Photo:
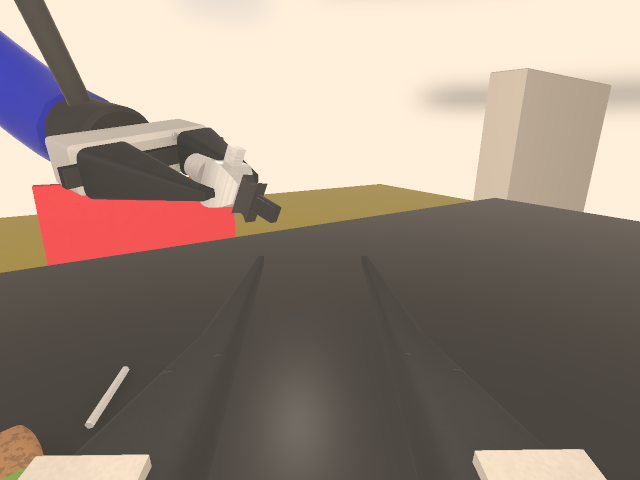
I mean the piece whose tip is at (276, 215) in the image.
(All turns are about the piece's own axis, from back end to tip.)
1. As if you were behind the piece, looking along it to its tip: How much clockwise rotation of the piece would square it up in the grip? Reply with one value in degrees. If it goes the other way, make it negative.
16

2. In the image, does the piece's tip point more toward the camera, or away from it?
toward
